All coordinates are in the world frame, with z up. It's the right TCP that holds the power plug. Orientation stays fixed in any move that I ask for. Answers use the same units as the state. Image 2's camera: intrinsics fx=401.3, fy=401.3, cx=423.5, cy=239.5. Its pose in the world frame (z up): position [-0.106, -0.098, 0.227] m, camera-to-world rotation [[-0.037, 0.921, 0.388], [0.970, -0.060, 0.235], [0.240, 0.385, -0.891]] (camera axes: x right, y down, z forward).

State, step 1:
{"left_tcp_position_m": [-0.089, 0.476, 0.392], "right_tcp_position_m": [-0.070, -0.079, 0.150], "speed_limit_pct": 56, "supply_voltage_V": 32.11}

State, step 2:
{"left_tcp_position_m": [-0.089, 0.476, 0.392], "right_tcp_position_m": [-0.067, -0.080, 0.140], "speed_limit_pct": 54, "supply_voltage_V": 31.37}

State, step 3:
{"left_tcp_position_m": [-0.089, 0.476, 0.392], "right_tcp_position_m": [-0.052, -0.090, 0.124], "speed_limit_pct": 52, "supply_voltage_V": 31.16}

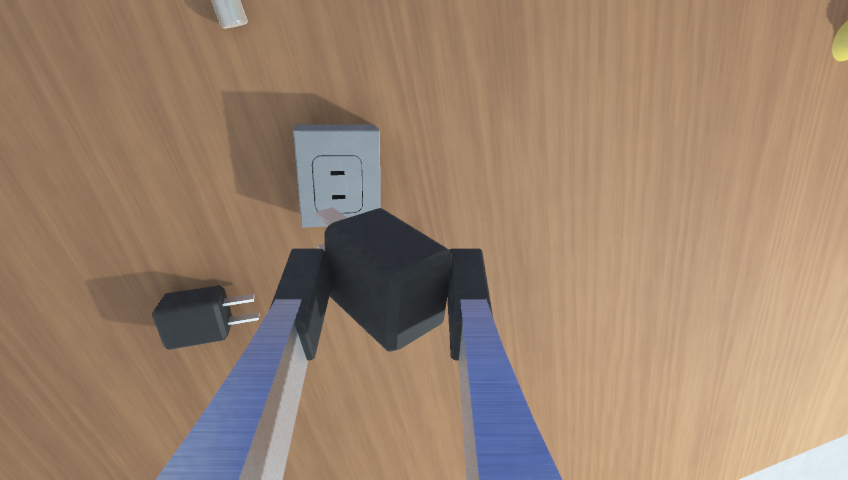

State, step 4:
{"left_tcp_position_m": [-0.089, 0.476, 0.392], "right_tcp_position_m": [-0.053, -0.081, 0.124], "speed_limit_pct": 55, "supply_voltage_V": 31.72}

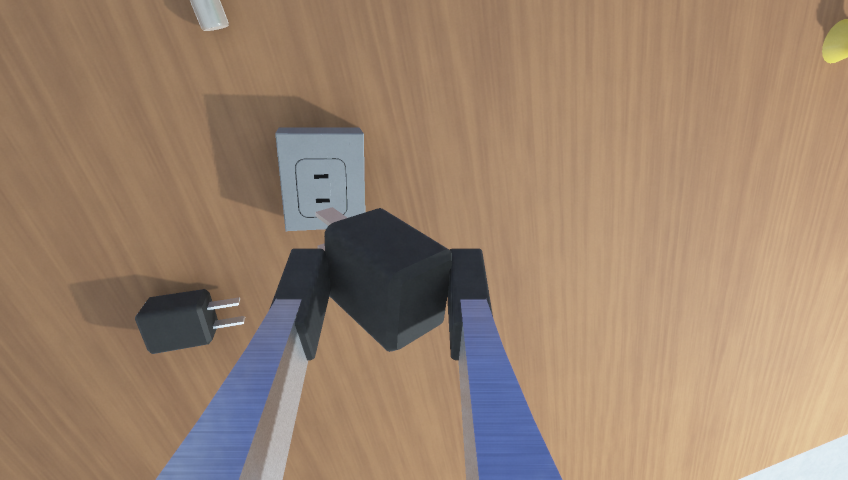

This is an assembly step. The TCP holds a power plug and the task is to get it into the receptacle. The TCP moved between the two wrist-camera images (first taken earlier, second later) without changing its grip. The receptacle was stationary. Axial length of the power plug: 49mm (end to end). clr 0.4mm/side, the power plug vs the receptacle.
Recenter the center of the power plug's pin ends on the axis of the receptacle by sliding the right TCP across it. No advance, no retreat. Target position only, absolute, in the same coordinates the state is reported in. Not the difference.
[-0.045, -0.081, 0.124]

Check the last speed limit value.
55%
